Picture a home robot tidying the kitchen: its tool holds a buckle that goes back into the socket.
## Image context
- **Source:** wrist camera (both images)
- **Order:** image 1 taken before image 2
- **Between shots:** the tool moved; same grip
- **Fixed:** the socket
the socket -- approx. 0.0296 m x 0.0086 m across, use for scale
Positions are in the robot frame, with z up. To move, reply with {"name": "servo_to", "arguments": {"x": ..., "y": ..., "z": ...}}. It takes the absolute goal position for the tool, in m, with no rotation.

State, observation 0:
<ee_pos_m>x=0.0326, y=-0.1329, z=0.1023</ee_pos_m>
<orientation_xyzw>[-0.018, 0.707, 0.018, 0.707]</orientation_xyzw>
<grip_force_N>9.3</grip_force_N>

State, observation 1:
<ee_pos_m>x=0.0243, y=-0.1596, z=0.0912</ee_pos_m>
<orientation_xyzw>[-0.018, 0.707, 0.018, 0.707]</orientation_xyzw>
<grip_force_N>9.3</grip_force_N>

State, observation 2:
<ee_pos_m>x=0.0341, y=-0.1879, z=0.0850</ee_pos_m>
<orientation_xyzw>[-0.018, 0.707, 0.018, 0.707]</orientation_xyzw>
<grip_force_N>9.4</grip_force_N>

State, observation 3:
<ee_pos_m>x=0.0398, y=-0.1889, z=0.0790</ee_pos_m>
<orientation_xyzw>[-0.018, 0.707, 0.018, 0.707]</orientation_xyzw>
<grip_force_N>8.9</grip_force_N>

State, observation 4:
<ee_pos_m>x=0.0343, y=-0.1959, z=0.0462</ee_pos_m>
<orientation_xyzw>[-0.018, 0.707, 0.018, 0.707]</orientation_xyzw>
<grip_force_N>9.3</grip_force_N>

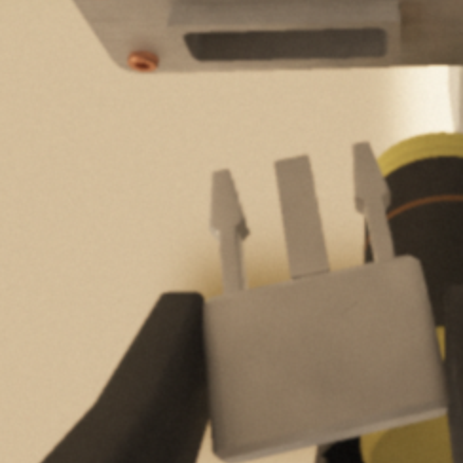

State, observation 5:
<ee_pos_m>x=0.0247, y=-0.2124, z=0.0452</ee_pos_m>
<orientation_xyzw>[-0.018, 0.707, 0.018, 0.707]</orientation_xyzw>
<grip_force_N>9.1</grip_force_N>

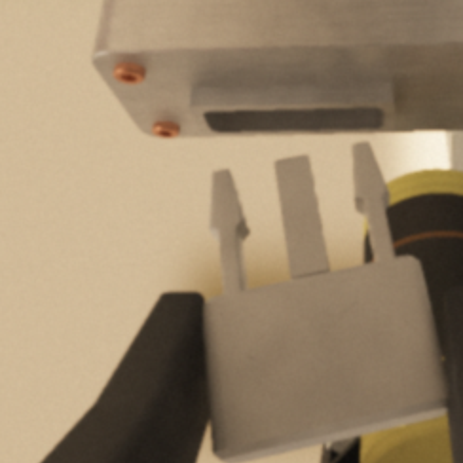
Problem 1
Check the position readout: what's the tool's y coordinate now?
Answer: -0.2124

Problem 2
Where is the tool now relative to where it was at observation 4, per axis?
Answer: x=-0.0096, y=-0.0165, z=-0.0010
